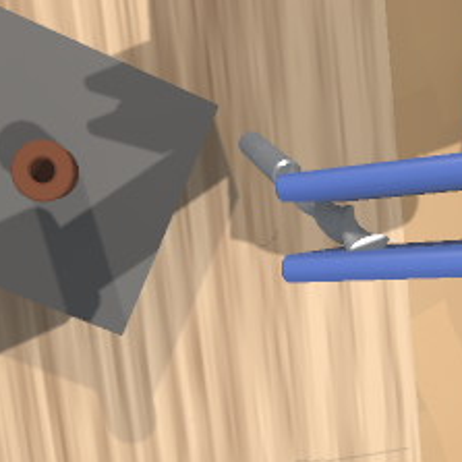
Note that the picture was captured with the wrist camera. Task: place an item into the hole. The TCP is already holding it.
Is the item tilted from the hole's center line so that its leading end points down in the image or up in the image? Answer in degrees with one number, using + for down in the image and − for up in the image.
-13
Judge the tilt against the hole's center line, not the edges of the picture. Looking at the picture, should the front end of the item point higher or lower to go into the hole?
lower
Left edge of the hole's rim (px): x=29, y=170
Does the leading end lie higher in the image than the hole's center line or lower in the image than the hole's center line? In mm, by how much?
Higher, 5.4 mm
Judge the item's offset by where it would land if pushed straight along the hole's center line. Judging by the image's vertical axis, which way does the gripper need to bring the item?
Down
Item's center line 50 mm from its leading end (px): x=324, y=207
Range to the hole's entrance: 16.0 cm
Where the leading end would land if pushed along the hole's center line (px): x=237, y=146
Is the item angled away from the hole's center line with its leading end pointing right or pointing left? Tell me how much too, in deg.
Left, 1°
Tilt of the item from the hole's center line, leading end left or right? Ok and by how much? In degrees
Left, 1°
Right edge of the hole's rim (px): x=54, y=170
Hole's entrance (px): x=42, y=170
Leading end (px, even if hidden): x=250, y=143
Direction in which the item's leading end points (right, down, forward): [-0.13, -0.34, 0.93]
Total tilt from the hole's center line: 13°
